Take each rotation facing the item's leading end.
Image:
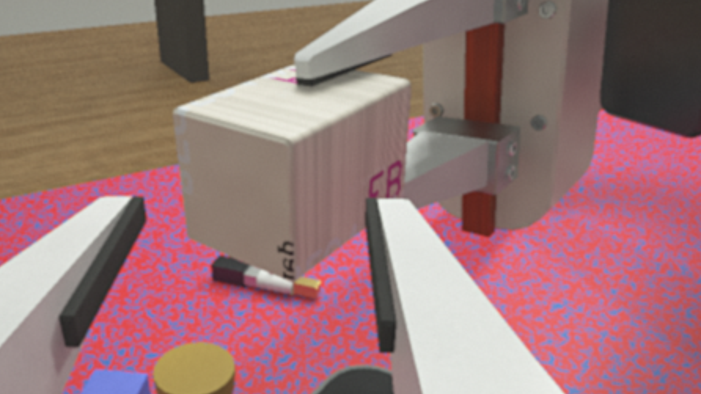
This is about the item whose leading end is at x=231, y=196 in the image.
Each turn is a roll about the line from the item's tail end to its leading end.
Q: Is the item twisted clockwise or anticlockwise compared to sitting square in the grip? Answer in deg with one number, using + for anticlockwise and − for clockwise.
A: -5
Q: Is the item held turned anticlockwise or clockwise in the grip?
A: clockwise
